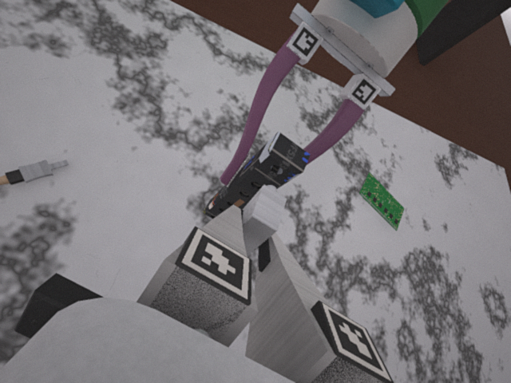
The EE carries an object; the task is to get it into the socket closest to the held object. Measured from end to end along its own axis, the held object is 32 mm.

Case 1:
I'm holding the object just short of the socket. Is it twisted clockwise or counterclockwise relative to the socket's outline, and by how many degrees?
Counterclockwise, 4 degrees.

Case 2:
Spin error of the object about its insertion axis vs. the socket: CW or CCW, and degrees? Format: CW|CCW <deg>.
CCW 4

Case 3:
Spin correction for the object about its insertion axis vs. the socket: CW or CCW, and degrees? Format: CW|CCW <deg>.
CW 4

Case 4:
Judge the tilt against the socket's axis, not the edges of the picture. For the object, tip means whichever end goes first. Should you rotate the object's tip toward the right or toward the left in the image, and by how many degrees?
Toward the right, 3°

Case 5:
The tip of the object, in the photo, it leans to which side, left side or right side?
left

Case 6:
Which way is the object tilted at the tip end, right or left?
Left

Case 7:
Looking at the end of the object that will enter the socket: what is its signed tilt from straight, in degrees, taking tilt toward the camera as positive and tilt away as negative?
-17°

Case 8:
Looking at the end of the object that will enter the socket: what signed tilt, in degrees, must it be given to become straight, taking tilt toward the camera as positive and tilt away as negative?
17°

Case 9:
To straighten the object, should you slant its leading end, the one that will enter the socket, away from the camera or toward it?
toward

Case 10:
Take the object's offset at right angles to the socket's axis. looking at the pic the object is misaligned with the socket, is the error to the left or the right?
to the right
